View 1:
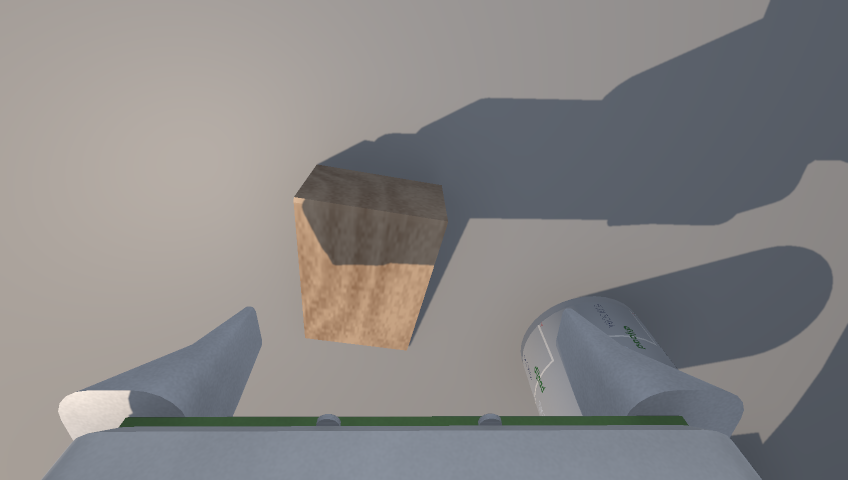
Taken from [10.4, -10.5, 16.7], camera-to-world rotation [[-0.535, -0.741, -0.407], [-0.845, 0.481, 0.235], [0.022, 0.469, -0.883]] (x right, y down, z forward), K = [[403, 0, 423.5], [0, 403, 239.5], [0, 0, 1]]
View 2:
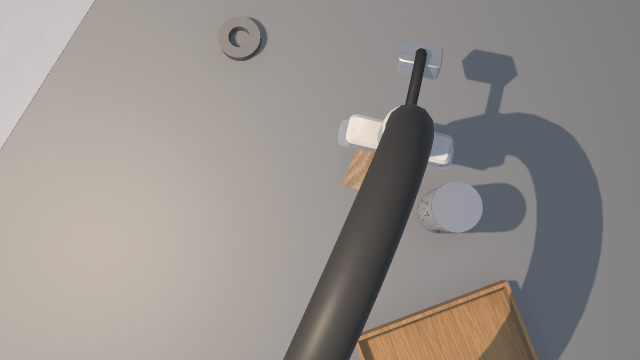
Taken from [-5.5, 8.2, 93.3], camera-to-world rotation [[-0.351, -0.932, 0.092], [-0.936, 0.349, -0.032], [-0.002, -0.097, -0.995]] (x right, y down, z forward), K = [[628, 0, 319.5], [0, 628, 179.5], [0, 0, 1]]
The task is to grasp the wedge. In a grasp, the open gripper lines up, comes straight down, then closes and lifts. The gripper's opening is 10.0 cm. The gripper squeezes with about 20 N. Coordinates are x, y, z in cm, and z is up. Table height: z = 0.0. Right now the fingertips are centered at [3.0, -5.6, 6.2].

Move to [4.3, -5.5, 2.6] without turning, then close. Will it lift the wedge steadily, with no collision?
Yes

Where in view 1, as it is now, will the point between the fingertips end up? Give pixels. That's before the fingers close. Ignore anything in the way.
[392, 248]
